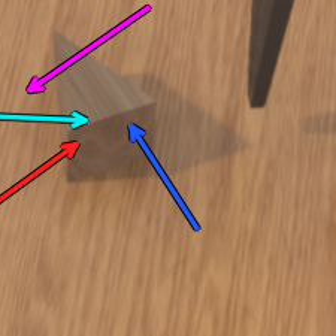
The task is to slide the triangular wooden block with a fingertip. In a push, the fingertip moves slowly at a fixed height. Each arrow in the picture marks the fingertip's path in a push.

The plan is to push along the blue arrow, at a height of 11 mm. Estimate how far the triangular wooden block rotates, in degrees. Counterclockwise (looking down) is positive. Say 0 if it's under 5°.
26
